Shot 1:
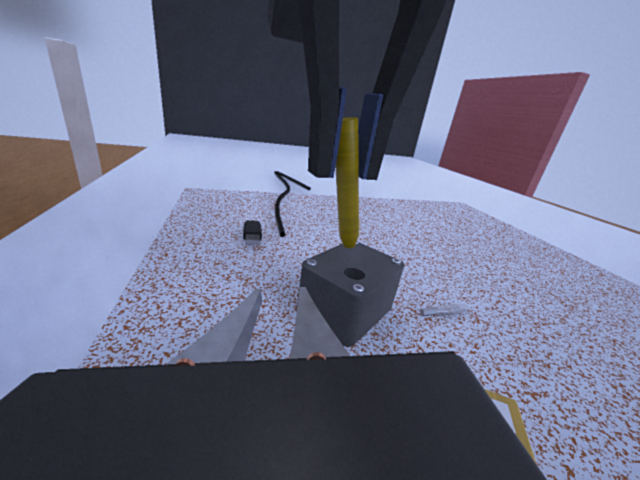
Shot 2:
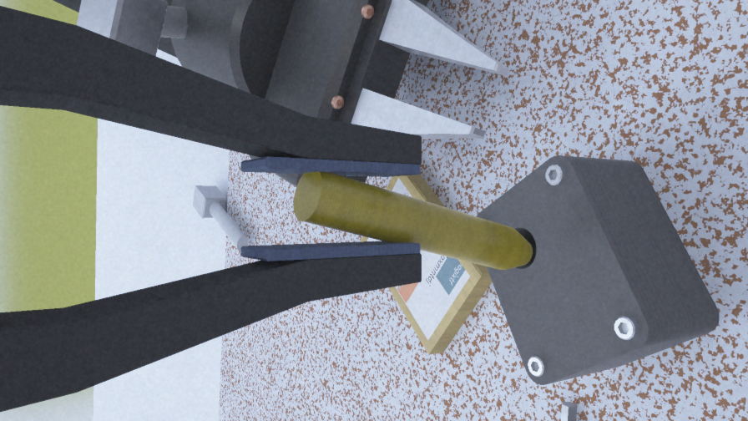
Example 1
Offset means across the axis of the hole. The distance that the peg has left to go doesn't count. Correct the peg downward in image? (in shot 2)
No
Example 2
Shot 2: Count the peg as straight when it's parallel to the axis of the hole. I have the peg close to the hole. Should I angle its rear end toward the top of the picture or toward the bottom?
Bottom
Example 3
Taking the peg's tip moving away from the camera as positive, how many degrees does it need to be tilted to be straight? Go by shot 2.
-2°
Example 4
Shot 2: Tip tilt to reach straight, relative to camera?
2° toward the camera.
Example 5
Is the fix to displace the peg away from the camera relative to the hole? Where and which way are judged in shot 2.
Yes
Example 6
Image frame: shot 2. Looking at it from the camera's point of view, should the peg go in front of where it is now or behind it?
behind
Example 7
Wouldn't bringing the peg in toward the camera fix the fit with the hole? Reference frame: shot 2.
No
